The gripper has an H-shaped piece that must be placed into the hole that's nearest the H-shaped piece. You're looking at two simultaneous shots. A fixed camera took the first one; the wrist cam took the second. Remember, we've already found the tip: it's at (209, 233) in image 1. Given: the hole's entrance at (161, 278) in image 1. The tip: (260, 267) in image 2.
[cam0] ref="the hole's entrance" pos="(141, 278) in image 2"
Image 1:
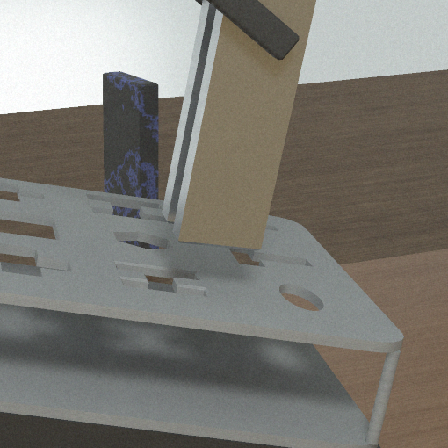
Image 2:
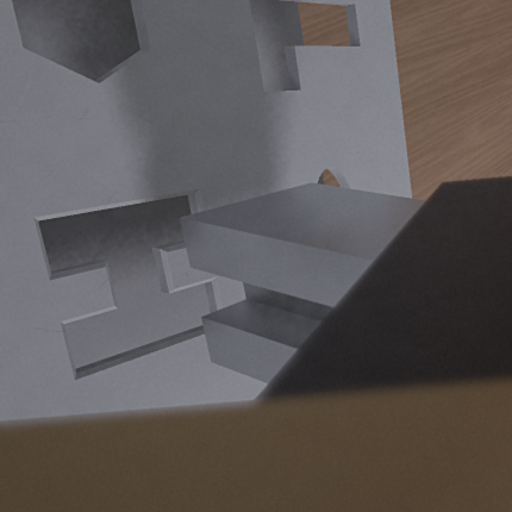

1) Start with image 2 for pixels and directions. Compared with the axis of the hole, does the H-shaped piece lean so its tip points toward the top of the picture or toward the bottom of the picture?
Up
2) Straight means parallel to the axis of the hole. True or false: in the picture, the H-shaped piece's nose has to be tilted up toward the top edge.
False
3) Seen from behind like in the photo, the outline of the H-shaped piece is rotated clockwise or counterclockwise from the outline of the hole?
counterclockwise
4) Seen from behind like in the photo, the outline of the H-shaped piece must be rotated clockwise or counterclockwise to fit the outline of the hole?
clockwise
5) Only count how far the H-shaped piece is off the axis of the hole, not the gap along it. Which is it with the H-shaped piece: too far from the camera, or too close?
Too far from the camera, 14 mm.
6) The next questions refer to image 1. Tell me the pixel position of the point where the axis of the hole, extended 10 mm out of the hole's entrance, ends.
(166, 255)
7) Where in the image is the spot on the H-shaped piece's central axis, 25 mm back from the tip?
(221, 174)
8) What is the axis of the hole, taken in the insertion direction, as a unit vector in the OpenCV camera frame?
[-0.15, 0.94, 0.30]
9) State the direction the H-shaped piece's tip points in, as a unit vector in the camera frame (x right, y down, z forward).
[-0.14, 0.92, 0.37]
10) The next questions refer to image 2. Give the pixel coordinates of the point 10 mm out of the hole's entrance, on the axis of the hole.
(166, 282)
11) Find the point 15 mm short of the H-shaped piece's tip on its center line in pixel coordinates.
(302, 278)
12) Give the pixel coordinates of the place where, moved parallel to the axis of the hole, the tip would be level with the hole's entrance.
(205, 259)
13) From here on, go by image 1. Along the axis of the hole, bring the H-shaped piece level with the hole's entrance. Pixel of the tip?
(199, 283)
